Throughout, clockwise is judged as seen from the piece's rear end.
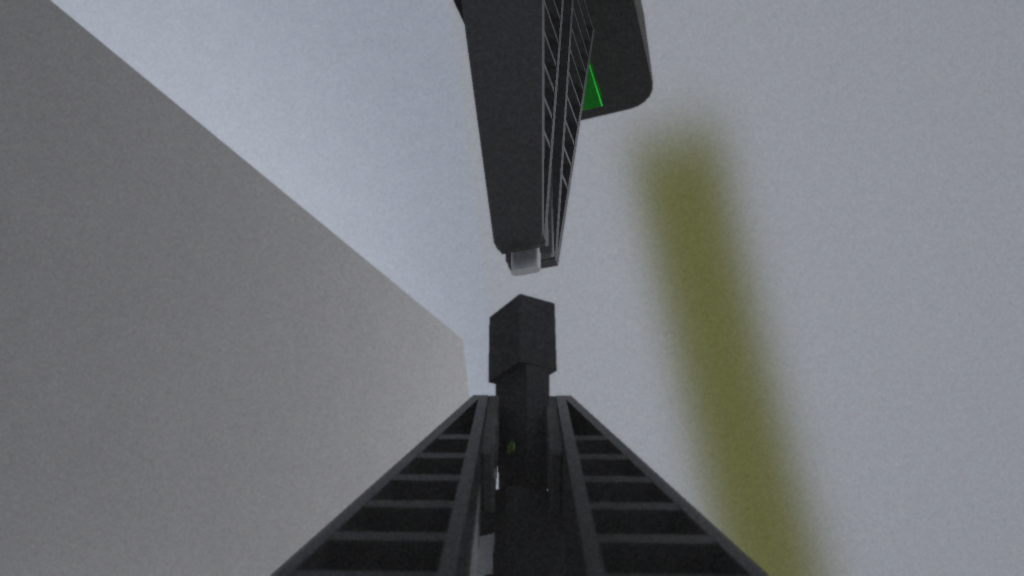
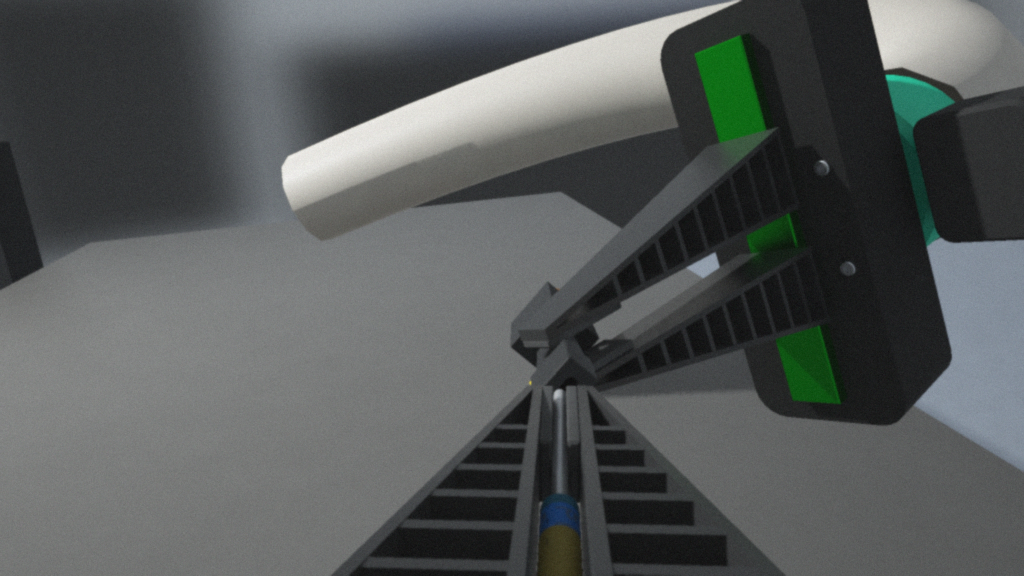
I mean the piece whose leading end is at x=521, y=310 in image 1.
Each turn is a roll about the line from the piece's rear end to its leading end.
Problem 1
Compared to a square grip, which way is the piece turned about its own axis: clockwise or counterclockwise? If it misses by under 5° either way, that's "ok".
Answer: clockwise
